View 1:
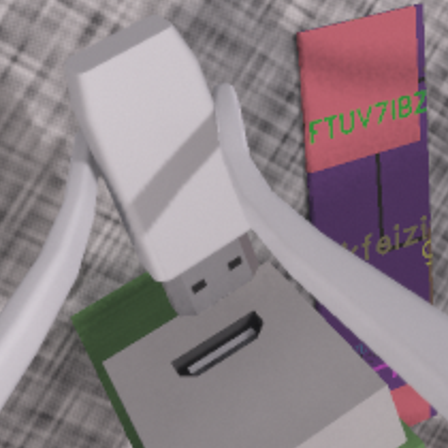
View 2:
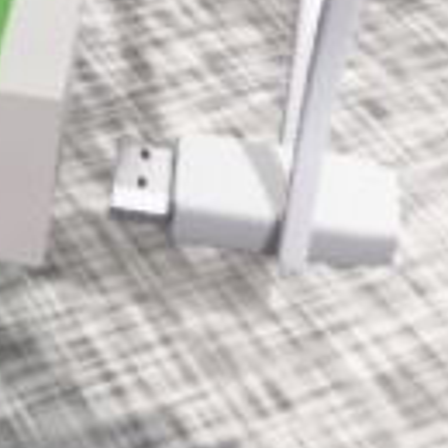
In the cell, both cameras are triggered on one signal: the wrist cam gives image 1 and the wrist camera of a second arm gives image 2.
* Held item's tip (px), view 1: (219,289)
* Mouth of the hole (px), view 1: (220,346)
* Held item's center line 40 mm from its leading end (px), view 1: (123,56)
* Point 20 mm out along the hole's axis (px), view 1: (175,239)
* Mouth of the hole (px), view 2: (61,151)
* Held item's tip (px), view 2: (113,174)
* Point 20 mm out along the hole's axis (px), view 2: (191,170)
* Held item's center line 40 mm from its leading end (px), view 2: (379,215)
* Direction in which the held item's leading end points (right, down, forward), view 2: [-0.99, -0.14, 0.06]
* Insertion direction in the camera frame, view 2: [-0.99, -0.14, 0.06]
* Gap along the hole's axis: 8.5 mm
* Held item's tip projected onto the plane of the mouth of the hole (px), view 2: (58,166)
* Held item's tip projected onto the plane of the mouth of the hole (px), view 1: (237,333)
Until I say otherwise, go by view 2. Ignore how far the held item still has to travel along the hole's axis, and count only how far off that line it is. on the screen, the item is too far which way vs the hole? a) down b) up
a
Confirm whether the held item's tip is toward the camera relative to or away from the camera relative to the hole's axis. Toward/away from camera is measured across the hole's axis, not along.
Toward
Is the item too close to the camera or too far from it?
Too close
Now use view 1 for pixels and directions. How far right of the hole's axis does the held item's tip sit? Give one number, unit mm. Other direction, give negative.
3.0
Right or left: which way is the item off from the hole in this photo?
It's off to the right.
